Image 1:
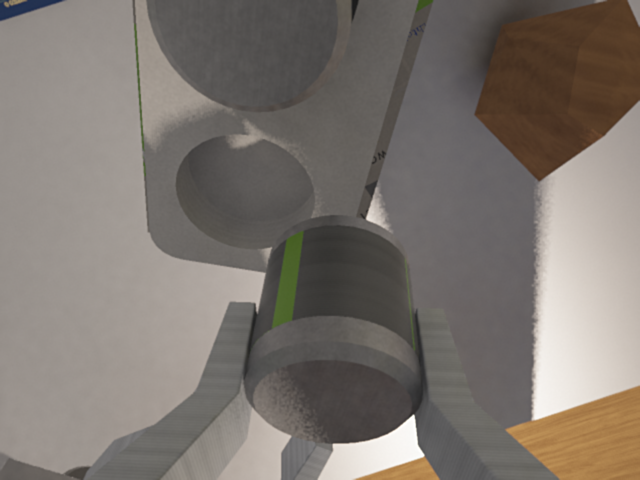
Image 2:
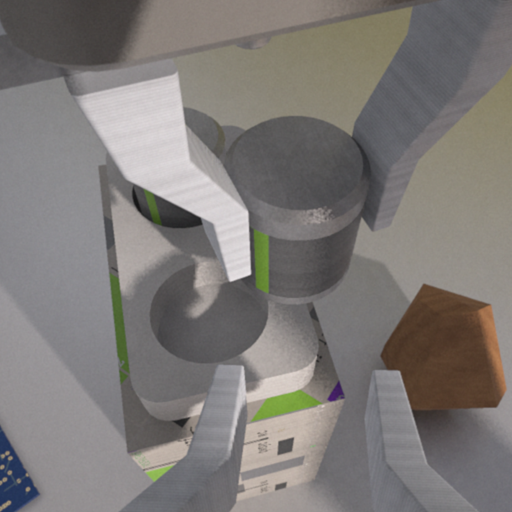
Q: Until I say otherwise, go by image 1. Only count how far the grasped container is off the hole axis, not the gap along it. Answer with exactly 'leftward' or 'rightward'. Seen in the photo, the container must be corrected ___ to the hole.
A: leftward

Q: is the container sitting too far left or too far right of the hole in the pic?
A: too far right

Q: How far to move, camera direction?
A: 1 mm toward the camera.

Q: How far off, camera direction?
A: 1 mm too far from the camera.

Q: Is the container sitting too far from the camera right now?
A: Yes
